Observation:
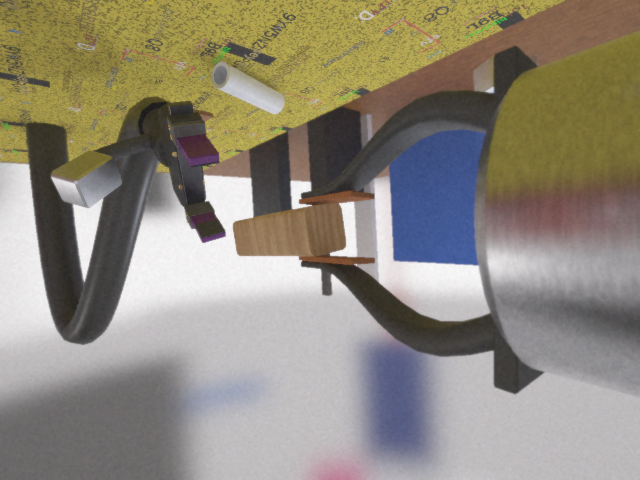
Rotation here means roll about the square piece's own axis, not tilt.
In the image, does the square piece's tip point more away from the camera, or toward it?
Away
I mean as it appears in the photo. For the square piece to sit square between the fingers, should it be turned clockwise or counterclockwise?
Clockwise
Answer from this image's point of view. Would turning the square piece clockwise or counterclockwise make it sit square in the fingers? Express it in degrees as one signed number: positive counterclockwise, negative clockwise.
-9
